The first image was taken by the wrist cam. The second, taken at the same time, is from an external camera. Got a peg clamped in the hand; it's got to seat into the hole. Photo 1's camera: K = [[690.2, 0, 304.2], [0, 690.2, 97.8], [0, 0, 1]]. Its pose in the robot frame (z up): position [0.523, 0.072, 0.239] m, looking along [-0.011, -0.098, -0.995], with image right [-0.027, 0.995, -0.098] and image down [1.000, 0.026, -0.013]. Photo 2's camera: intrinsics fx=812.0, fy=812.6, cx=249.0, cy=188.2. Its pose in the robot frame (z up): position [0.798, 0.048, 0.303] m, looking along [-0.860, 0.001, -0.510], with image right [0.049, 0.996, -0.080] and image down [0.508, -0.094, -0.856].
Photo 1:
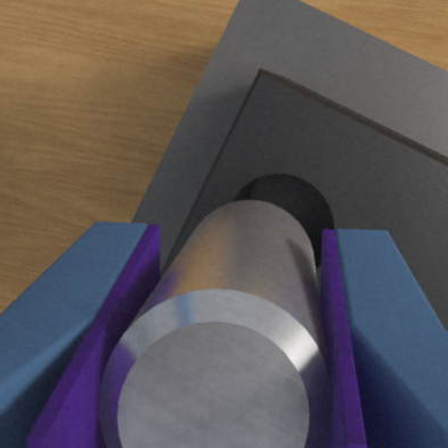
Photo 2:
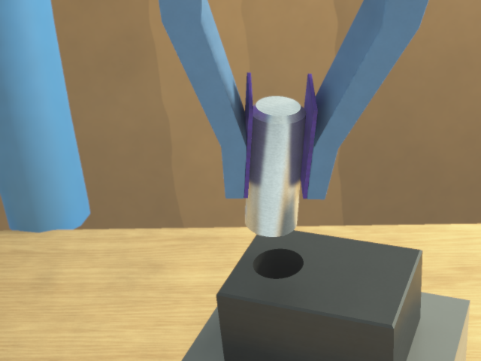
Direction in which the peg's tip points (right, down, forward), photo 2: [-0.04, 0.85, 0.53]
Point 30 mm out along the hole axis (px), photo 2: (273, 196)
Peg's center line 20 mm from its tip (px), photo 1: (240, 302)

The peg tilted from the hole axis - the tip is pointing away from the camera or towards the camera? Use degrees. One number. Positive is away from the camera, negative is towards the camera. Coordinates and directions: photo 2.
1

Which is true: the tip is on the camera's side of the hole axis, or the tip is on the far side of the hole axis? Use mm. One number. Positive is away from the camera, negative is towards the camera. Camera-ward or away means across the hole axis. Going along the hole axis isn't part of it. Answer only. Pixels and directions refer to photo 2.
-1.8

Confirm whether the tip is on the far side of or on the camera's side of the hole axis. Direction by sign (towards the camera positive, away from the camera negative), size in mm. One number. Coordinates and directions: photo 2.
1.8
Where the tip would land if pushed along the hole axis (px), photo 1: (268, 238)

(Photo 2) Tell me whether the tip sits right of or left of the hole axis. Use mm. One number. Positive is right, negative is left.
-1.8

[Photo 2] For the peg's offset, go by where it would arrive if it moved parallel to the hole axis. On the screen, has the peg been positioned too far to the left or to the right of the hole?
It has been positioned too far to the left.
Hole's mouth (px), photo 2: (278, 263)
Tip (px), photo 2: (270, 226)
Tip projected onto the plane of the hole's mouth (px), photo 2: (273, 266)
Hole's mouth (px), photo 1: (279, 228)
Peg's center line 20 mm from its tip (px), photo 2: (273, 180)
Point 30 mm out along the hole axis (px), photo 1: (249, 267)
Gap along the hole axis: 18.5 mm
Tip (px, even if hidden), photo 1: (250, 261)
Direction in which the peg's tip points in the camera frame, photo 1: [-0.02, -0.01, 1.00]

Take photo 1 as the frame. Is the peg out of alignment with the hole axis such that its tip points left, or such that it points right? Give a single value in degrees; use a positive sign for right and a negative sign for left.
-7

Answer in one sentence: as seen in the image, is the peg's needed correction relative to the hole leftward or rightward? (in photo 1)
Its needed correction is rightward.
